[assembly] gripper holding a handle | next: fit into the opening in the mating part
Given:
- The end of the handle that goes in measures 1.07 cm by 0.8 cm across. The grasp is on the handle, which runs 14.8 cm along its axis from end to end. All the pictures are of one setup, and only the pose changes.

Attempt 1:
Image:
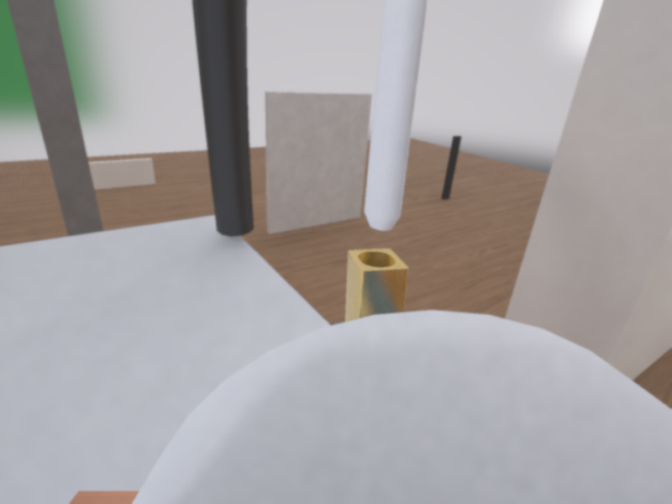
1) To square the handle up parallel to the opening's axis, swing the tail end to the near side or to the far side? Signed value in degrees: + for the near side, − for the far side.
0

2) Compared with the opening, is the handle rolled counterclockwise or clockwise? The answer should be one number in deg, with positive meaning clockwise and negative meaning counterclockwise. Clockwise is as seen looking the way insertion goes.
-30

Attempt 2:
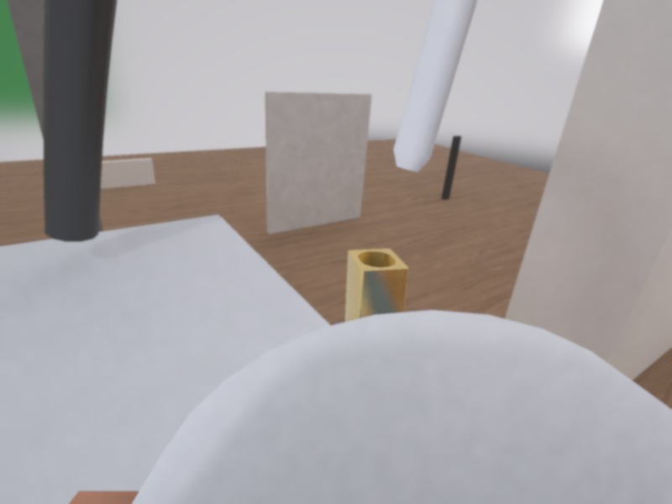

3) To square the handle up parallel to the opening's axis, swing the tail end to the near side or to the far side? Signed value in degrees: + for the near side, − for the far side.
4

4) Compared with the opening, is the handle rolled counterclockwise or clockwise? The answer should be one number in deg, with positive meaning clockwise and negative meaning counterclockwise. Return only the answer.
-27

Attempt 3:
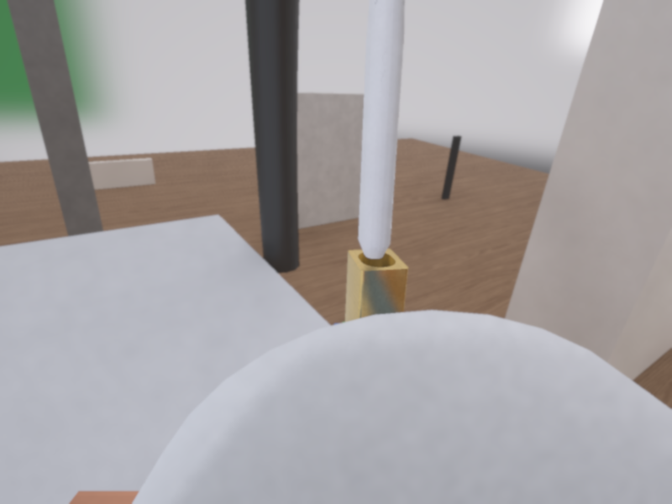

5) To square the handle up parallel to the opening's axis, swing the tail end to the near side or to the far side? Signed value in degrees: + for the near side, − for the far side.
1

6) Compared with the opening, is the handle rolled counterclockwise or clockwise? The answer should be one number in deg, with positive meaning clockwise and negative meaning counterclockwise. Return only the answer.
1

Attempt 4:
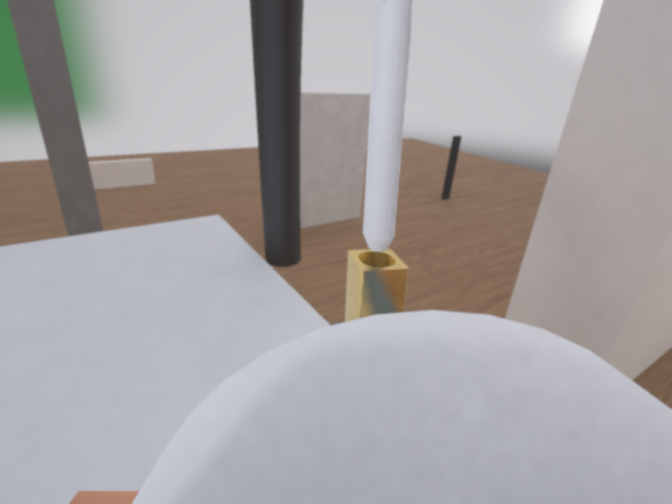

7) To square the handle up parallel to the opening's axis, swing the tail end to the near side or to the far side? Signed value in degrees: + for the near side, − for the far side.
0

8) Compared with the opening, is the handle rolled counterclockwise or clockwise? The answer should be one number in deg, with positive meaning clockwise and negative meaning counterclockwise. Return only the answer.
0

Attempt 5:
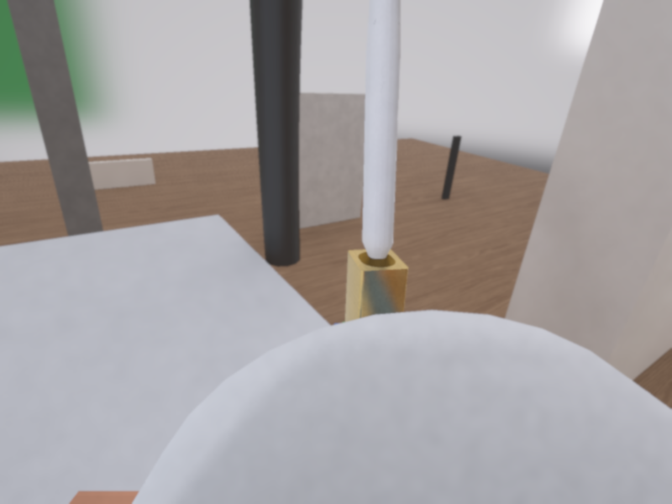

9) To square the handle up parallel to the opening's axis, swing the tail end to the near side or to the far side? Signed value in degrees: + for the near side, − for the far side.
5

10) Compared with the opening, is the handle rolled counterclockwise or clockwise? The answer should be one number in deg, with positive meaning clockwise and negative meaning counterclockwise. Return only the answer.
0

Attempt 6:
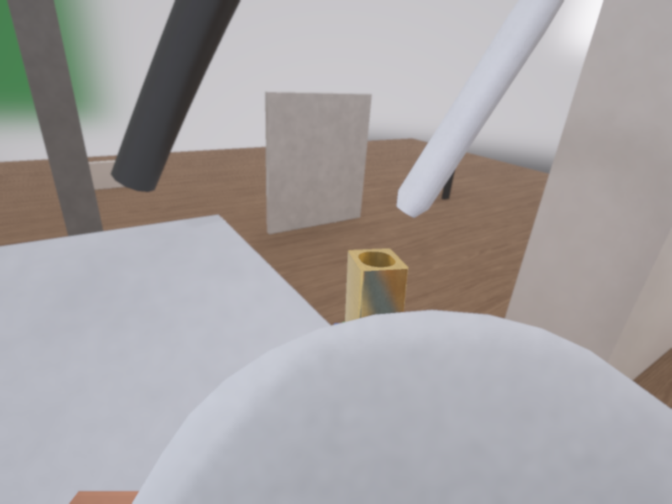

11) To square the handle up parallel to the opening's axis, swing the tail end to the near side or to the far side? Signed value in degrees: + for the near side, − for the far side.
6

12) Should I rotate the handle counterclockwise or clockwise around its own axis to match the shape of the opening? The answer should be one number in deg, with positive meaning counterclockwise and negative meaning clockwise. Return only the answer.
-16

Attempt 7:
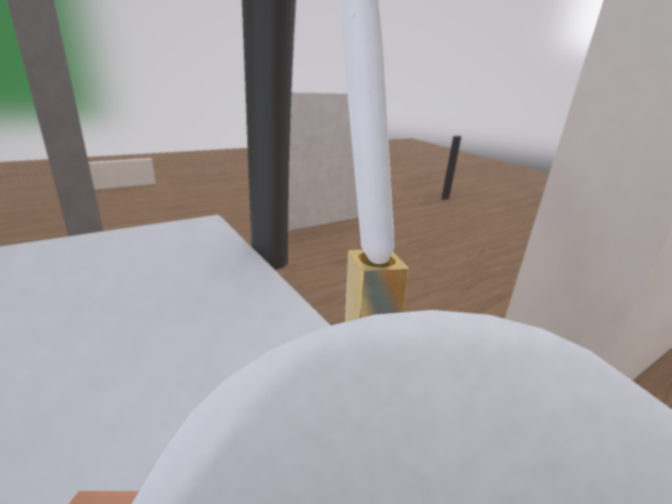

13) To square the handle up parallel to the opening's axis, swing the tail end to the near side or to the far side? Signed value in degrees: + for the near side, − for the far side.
-3

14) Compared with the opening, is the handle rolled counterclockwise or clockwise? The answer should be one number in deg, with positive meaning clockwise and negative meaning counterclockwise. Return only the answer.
-13

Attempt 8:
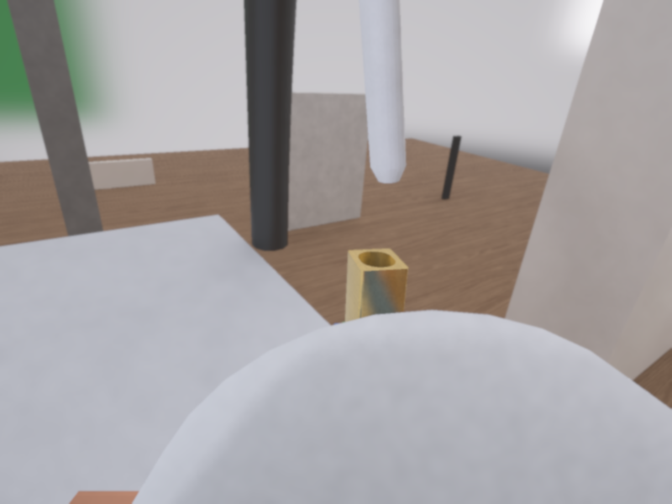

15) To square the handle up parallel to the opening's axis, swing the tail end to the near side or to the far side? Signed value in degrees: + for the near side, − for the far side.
-2

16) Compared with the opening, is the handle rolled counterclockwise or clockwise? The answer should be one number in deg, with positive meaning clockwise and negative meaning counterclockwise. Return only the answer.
-14
